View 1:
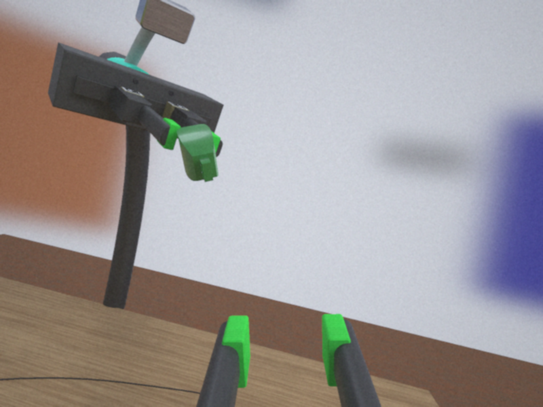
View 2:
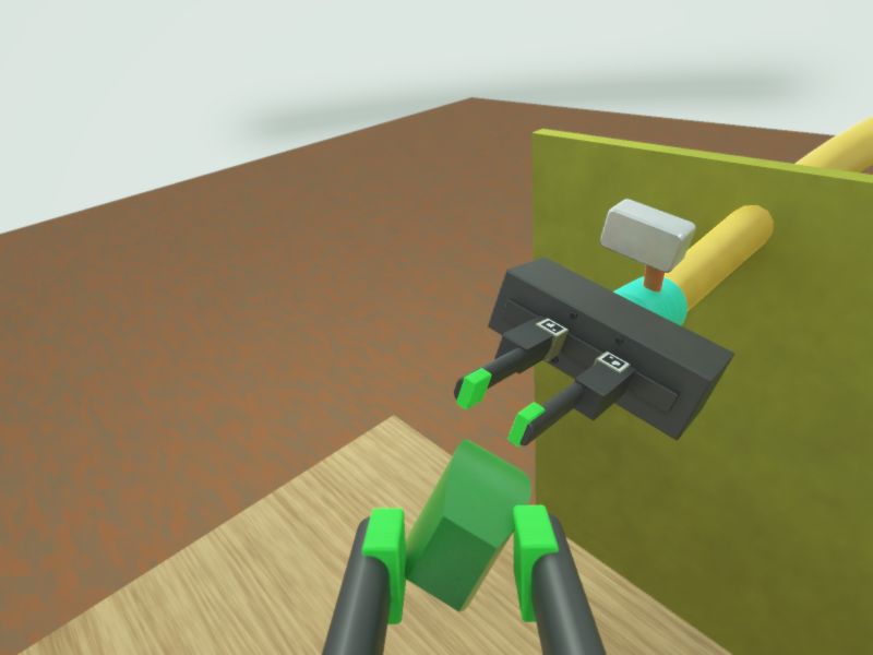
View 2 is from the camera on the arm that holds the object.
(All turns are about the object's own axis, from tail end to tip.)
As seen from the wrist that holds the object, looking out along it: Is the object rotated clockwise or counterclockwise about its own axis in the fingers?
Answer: Clockwise
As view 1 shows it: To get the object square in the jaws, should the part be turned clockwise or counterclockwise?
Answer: Clockwise
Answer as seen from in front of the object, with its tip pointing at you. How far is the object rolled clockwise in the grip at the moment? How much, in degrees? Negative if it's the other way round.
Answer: -30
